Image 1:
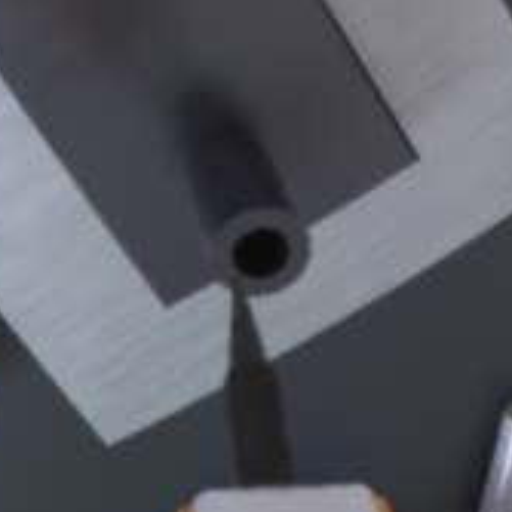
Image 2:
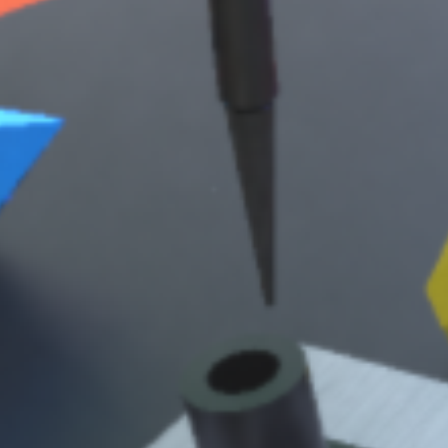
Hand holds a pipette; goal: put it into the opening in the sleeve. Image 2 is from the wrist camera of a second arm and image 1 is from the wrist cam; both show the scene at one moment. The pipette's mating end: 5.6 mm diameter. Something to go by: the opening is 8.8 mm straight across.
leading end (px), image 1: [236, 279]
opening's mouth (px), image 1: [261, 253]
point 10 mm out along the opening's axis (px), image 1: [274, 285]
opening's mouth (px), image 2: [243, 371]
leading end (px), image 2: [269, 304]
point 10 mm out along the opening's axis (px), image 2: [226, 301]
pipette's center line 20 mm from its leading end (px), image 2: [254, 153]
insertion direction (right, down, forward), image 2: [0.11, 0.87, 0.48]
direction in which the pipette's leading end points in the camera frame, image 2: [0.00, 0.89, 0.45]
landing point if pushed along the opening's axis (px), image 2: [282, 357]
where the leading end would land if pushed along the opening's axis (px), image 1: [228, 254]

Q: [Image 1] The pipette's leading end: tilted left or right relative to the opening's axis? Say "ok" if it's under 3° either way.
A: right

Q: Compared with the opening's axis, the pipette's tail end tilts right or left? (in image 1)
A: left

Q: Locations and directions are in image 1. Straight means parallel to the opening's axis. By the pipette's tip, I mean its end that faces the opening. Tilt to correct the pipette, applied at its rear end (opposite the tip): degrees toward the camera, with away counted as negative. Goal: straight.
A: -3°

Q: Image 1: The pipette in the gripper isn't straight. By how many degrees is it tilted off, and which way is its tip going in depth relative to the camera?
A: 3°, tip away from the camera

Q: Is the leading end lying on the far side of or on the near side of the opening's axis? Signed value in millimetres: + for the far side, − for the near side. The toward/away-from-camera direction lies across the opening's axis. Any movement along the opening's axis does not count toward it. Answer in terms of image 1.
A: -1.8

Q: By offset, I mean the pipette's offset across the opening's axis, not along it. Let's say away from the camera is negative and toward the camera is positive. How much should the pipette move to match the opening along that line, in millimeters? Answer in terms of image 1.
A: -1.8 mm

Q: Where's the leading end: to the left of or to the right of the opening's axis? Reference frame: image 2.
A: right

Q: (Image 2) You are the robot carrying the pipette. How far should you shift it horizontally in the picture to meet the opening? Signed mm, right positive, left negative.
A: -4.8 mm
